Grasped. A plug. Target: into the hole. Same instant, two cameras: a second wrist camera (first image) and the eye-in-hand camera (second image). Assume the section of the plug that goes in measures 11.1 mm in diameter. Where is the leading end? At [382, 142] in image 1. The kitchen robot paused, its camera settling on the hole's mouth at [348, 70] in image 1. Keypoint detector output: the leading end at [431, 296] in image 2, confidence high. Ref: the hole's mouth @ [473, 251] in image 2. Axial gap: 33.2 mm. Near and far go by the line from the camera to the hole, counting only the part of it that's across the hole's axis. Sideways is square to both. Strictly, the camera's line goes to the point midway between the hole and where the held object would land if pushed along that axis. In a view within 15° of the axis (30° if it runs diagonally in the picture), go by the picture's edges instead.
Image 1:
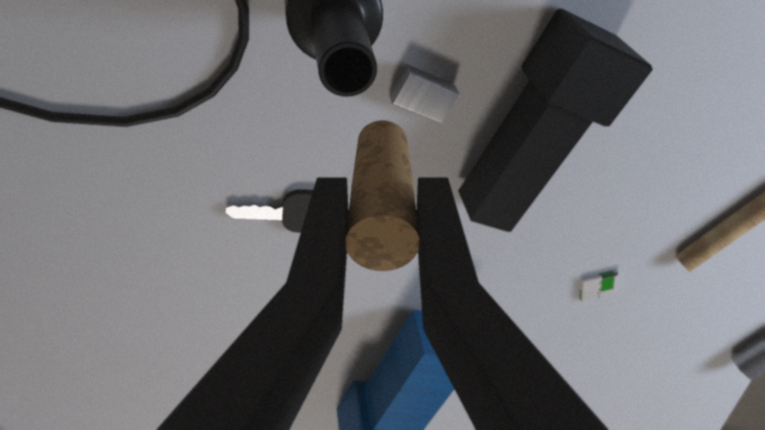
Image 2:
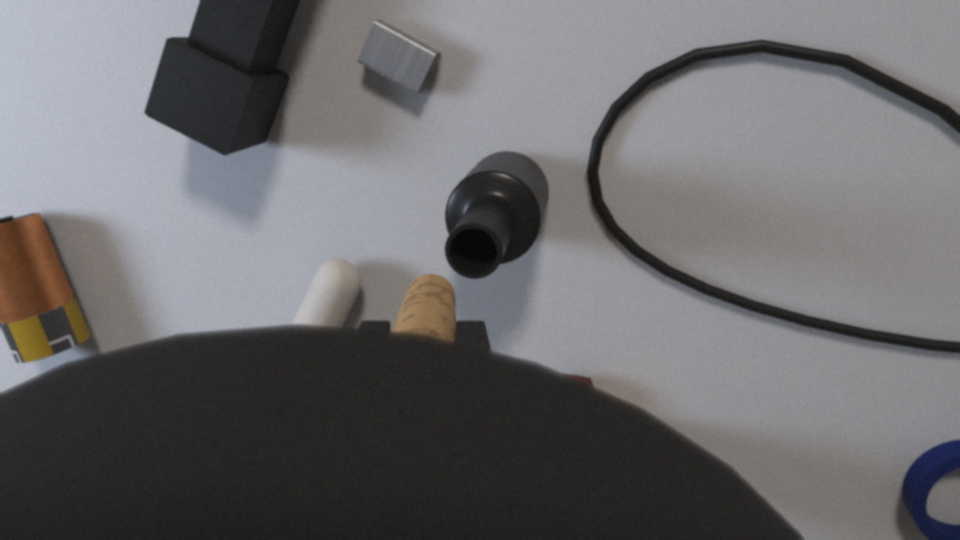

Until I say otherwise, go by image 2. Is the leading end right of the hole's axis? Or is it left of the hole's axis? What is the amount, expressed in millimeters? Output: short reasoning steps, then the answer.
Leading end at [431, 296], hole at [473, 251]
Gap along the axis ≈ 33.2 mm
Pushed straight in, it lands at [460, 251]
Its miss has a component of 11.1 px left
Scale that way ≈ 4.08 px/mm
Offset = 11.1 / 4.08 = 2.7 mm
=> Left, 2.7 mm
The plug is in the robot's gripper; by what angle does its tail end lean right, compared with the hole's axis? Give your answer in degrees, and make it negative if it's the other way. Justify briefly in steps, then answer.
Leading end at [431, 296]
10 mm back along its center line: [427, 314]
If it were straight, that would be at [420, 314]
The difference has a component of 7.1 px right
At about 5.24 px/mm, that's 7.1 / 5.24 = 1.4 mm
Its tail end leans asin(1.4 / 10) = 8° that way, so its leading end points left
=> 8
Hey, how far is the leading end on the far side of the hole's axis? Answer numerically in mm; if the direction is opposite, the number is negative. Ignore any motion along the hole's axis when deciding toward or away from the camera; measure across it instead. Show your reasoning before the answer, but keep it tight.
Image 2: leading end at [431, 296], hole at [473, 251]
Image 1: leading end at [382, 142], hole at [348, 70]
Let g be the gap along the axis, d the offset away from image 2's camera, and s the offset to the right in image 2
s ≈ -2.7 mm
In image 2 it looks 12.2 mm out along the axis: 0.32 g + 0.95 d + 0.02 s = 12.2
In image 1 it looks 14.9 mm out along the axis: 0.44 g - 0.68 d - 0.59 s = 14.9
Solving: g = 33.0 mm, d = 1.8 mm
=> 1.8
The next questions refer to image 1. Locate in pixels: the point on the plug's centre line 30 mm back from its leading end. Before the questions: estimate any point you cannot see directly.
[382, 241]
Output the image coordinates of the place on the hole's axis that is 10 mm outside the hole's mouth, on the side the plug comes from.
[352, 89]
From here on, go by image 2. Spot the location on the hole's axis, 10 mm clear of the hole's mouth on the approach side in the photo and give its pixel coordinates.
[466, 263]
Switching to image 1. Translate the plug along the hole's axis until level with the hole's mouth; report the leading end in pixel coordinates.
[361, 69]
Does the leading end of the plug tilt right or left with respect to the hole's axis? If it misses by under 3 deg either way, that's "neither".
Right
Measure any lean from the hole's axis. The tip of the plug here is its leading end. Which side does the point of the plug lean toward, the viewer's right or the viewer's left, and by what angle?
The viewer's right, 8°
